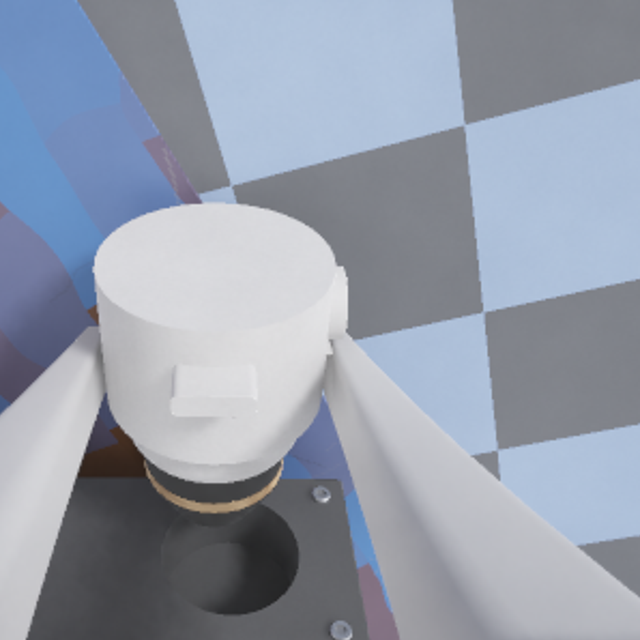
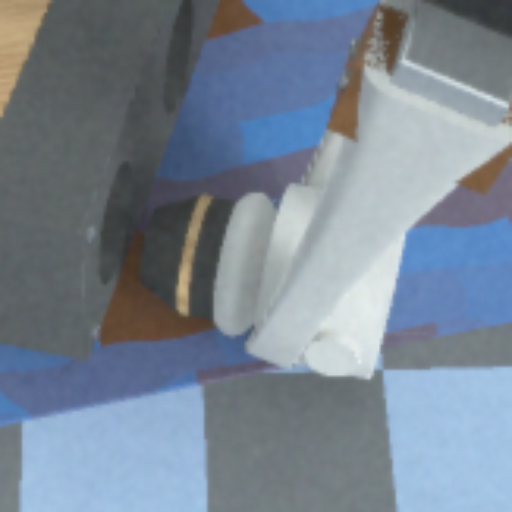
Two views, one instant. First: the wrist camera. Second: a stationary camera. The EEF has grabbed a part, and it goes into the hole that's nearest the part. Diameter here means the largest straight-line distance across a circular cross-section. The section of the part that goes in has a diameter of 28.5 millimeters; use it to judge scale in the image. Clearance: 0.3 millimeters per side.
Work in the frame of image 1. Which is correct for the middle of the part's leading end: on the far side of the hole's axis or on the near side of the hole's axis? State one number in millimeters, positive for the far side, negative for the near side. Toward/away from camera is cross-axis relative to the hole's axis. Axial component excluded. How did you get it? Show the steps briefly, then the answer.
Image 1: tip at x=213, y=492, hole at x=230, y=551
Image 2: tip at x=149, y=246, hole at x=115, y=223
Let g be the gap along the axis, d the offset away from image 1's camera, and s the offset to the right in image 1
s ≈ -3.7 mm
In image 1 it looks 12.0 mm out along the axis: 0.59 g + 0.81 d + 0.02 s = 12.0
In image 2 it looks 9.1 mm out along the axis: 0.98 g + 0.15 d - 0.14 s = 9.1
Solving: g = 7.3 mm, d = 9.6 mm
=> 9.6
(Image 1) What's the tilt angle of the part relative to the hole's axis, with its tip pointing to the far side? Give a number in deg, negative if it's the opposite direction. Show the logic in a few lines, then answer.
Tip at x=213, y=492
50 mm back along its center line: x=214, y=303
If it were straight, that would be at x=214, y=304
The difference has a component of 1.1 px to the far side
At about 3.28 px/mm, that's 1.1 / 3.28 = 0.3 mm
Its back end leans asin(0.3 / 50) = 0° that way
=> 0
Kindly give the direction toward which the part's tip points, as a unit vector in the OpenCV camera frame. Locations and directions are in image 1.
[0.00, 0.82, 0.57]
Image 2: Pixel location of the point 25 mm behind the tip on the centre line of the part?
x=249, y=265
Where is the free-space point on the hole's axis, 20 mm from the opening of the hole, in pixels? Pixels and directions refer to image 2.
x=196, y=238
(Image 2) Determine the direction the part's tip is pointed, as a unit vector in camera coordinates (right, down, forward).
[-0.96, -0.23, 0.17]
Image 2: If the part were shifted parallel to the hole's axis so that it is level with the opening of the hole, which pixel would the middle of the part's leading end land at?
x=120, y=240
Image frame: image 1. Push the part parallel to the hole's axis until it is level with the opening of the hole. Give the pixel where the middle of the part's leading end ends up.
x=213, y=514
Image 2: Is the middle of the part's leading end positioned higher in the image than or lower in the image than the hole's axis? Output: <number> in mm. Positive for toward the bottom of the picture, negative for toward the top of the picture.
3.8
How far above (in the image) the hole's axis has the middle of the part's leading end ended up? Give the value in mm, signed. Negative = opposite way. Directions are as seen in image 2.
-3.8
